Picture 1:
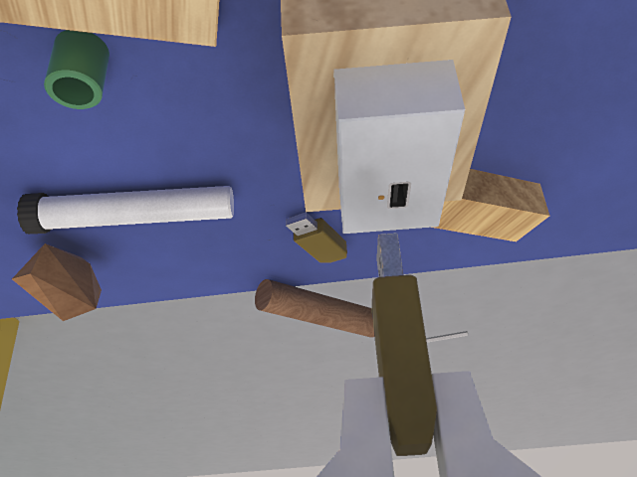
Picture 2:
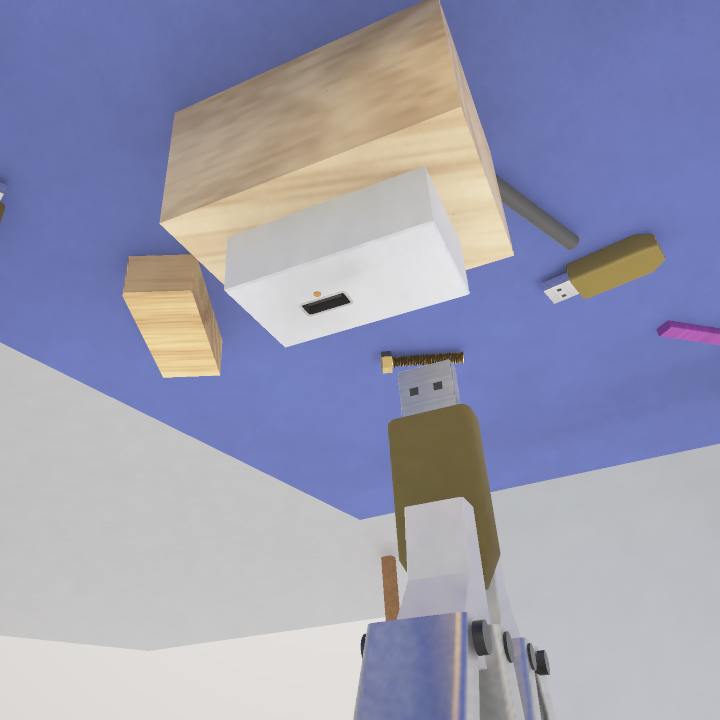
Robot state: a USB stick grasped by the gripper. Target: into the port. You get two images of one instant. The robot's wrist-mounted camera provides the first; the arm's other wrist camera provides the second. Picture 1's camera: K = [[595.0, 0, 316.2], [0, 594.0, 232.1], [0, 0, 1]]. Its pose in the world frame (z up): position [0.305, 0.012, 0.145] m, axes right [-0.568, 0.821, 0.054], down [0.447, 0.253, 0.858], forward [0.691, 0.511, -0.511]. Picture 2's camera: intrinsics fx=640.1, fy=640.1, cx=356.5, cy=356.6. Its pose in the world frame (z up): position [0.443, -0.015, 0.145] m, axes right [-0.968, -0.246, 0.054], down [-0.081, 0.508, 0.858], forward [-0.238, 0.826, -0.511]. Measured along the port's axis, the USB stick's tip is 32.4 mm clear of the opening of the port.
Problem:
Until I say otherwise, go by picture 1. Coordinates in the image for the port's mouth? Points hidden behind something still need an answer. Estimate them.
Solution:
(398,195)

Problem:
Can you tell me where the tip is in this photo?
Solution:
(386,246)

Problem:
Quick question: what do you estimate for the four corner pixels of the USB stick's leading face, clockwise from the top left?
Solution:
(378,233), (397,232), (394,257), (376,258)

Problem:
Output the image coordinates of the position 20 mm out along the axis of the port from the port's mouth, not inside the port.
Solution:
(407,253)

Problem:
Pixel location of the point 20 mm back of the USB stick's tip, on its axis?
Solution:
(397,325)

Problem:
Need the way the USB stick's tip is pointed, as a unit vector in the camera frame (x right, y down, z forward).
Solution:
[-0.05, -0.86, 0.51]

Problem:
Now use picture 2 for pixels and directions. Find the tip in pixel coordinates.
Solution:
(426,369)

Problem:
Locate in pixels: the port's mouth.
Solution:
(326,304)

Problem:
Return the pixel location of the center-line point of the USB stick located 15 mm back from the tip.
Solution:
(434,432)

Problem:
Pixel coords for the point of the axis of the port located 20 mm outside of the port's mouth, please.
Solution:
(328,368)

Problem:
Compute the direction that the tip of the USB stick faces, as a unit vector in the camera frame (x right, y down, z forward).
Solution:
[-0.05, -0.86, 0.51]

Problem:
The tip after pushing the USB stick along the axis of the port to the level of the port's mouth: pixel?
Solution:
(411,254)

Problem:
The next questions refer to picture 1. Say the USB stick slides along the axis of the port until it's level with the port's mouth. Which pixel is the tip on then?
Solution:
(372,139)

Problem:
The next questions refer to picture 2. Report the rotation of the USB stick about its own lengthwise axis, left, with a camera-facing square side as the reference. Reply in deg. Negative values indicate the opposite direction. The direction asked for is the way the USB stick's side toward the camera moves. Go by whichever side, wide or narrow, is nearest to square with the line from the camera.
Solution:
15

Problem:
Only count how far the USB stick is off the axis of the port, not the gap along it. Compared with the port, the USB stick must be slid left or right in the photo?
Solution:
Left

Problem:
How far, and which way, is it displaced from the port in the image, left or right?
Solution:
23 mm right

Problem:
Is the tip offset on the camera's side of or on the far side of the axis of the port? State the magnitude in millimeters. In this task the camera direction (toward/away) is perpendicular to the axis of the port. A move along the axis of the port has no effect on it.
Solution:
18 mm to the camera's side

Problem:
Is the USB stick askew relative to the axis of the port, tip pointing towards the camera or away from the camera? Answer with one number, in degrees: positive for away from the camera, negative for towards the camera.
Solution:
0
